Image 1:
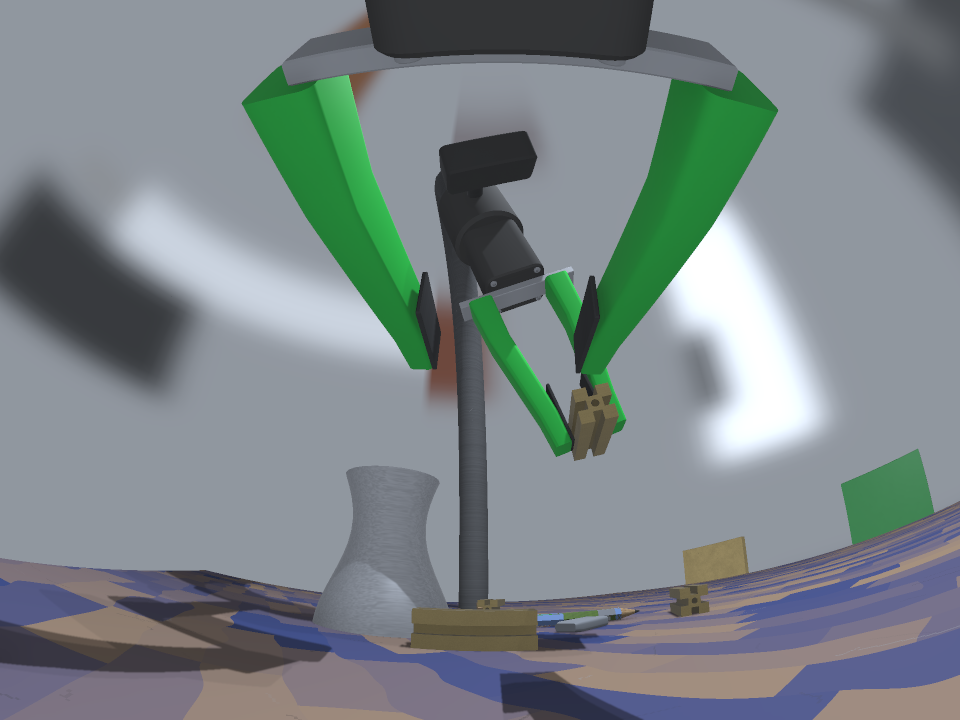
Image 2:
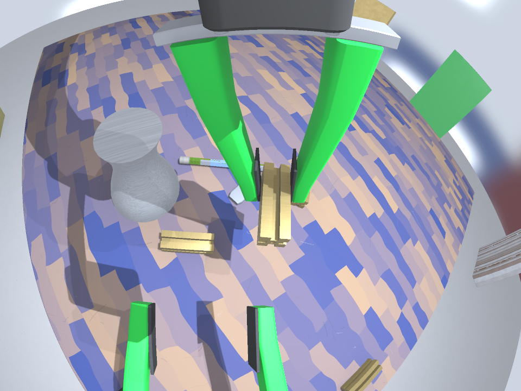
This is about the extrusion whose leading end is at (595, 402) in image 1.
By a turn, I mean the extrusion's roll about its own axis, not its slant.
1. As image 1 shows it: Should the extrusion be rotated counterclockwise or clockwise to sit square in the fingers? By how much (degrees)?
counterclockwise, 10 degrees
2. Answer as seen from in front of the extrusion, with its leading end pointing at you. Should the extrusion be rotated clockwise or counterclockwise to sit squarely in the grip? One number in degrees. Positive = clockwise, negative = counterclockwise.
-10
